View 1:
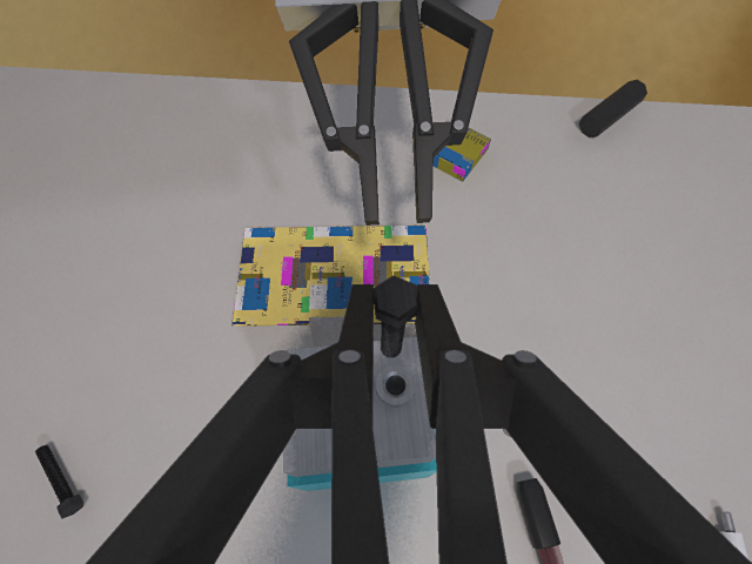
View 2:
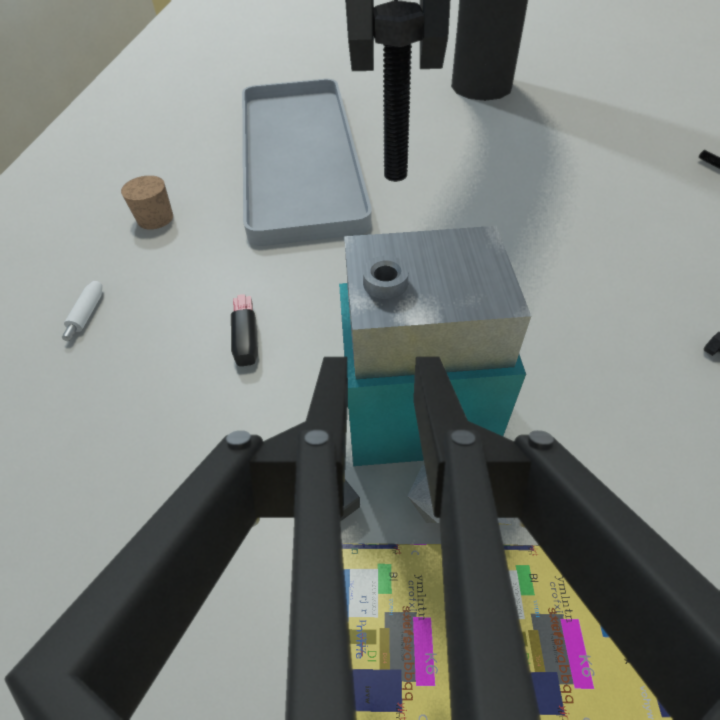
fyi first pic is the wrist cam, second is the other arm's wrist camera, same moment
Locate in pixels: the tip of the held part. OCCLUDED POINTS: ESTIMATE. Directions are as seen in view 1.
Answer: (391, 348)
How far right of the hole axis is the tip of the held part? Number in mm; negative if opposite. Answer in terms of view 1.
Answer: -2.8
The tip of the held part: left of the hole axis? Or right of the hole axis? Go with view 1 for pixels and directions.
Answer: Left
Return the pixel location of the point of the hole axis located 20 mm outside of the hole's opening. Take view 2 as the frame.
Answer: (386, 229)
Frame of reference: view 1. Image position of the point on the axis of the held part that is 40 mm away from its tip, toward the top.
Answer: (395, 307)
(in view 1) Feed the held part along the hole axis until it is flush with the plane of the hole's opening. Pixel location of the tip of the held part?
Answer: (389, 377)
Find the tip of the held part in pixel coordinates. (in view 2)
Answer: (395, 175)
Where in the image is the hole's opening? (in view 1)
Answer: (395, 384)
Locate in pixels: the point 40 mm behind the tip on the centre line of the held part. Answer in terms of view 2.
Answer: (397, 41)
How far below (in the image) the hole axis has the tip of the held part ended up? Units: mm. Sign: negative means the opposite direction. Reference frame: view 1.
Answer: -3.1
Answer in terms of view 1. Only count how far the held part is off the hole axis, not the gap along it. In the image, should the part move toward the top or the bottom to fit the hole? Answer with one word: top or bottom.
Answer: bottom
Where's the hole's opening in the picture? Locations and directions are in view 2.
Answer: (385, 270)
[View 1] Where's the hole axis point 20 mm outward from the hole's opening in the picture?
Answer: (396, 373)
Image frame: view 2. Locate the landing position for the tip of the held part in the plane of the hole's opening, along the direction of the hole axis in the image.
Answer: (392, 276)
